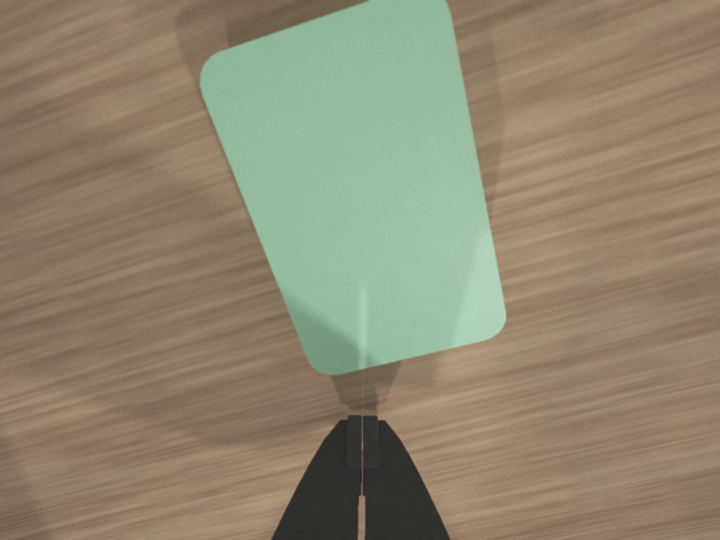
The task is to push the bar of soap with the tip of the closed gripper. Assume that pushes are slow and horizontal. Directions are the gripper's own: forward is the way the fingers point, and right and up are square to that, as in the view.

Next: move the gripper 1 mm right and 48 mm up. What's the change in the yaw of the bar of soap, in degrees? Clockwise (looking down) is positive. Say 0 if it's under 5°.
0

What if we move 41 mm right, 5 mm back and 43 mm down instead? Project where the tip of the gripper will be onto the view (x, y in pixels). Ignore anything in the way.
(473, 532)
